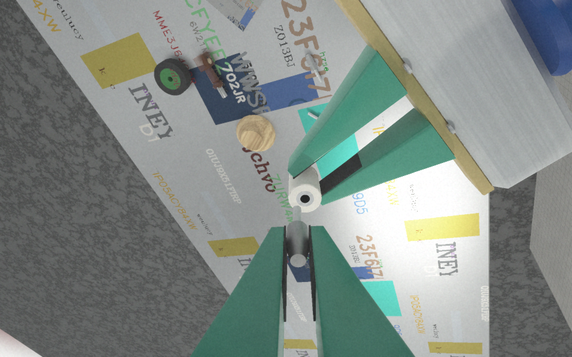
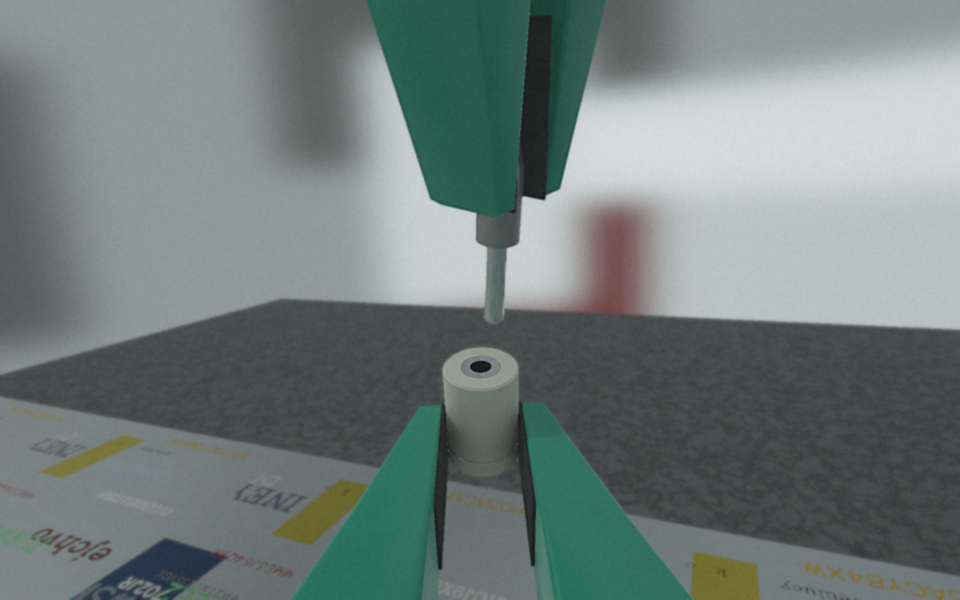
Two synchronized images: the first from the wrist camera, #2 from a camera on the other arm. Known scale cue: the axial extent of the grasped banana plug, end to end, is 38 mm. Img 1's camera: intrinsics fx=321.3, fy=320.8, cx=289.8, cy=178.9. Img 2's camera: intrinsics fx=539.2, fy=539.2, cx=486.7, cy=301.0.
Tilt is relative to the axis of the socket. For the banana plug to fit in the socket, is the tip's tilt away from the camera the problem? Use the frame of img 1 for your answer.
Yes
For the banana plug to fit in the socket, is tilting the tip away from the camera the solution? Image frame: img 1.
No
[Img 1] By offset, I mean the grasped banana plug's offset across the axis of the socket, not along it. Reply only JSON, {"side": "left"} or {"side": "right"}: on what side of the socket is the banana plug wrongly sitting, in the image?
{"side": "left"}
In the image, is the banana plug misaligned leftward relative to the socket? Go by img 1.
Yes
